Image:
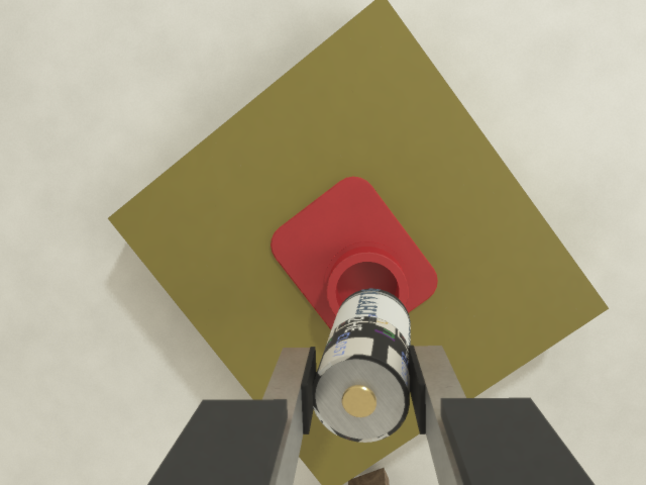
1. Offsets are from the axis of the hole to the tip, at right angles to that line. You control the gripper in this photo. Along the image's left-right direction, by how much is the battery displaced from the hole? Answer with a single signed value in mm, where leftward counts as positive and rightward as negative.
-1 mm

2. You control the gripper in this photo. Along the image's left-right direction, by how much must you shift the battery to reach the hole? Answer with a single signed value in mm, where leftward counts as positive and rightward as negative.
+1 mm

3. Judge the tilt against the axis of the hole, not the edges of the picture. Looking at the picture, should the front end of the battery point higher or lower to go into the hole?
lower

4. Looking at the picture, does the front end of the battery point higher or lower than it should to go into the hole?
higher

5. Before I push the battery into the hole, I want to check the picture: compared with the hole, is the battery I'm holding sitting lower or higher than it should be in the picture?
lower

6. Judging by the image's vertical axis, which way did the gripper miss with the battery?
Down

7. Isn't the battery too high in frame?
No

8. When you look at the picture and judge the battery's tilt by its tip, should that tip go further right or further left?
The tip should go further left.

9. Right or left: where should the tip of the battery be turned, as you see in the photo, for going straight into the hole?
left

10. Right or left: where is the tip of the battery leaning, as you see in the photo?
right
